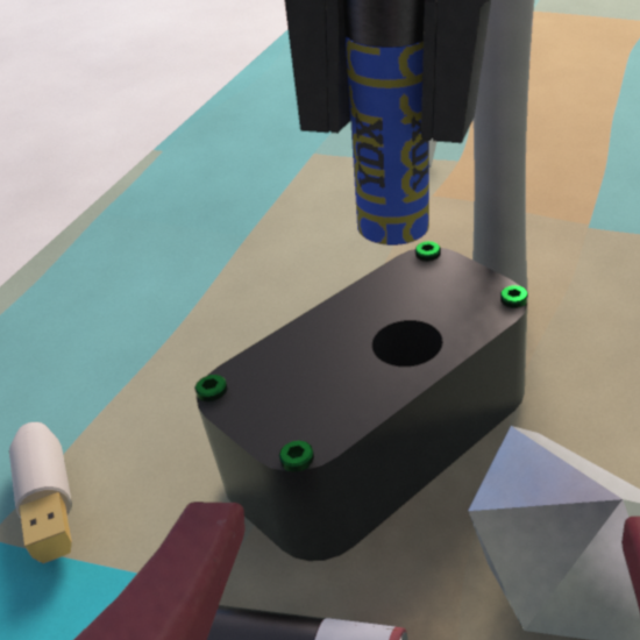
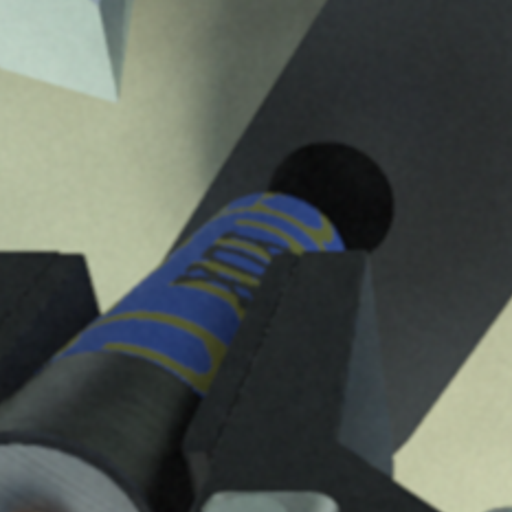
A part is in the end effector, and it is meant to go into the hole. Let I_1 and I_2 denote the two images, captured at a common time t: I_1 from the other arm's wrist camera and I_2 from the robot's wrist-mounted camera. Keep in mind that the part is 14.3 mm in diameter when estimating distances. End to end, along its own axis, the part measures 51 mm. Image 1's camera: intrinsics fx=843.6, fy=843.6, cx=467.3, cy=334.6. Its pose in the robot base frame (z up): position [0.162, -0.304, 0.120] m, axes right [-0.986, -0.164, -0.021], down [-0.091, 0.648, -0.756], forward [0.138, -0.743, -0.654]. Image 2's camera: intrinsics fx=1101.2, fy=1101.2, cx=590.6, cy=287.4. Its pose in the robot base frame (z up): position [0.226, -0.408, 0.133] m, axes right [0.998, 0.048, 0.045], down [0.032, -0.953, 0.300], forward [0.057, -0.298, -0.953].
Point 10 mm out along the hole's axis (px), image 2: (315, 223)
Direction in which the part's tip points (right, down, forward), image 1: [-0.03, 0.78, 0.62]
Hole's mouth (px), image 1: (407, 342)
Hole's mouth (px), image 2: (331, 204)
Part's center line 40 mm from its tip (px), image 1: (387, 24)
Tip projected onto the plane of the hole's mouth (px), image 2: (333, 192)
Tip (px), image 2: (275, 262)
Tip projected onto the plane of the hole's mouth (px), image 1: (404, 347)
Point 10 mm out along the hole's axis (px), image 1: (404, 308)
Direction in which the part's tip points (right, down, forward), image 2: [0.00, -0.34, 0.94]
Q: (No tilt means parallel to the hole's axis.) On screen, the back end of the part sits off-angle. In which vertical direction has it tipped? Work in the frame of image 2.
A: Down
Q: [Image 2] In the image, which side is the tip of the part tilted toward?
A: Right
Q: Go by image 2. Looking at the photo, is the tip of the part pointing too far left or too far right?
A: It's pointing too far right.
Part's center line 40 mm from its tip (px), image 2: (109, 459)
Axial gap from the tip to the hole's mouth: 32 mm
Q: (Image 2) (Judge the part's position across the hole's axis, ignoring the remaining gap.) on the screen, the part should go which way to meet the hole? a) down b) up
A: a
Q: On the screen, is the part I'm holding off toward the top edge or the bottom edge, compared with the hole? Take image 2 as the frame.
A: top
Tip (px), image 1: (393, 227)
